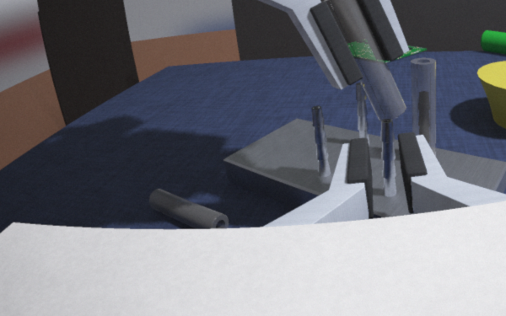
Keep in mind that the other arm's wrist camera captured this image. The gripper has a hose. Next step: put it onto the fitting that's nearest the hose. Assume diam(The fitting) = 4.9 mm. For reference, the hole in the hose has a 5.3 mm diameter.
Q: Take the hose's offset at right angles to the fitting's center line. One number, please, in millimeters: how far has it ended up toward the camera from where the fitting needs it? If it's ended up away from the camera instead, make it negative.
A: +2.1 mm
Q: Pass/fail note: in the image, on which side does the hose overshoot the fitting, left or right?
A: Right
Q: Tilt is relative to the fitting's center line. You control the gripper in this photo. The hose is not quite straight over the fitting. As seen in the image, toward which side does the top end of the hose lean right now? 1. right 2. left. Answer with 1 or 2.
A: 2
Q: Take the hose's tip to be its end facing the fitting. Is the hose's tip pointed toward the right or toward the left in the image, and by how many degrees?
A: Toward the right, 21°
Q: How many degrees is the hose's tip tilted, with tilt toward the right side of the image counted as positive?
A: 21°
